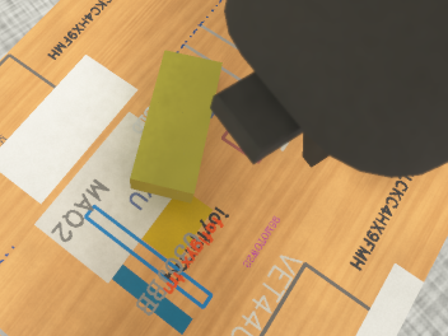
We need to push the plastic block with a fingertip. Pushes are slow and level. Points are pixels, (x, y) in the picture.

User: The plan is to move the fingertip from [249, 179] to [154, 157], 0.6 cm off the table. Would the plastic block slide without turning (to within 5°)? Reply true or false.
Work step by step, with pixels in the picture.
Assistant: In the picture, it goes mostly left.
The center of mass is at [177, 124].
The push's line passes below the center of mass.
Pushing left, below the center of mass, turns it clockwise.
Answer: false
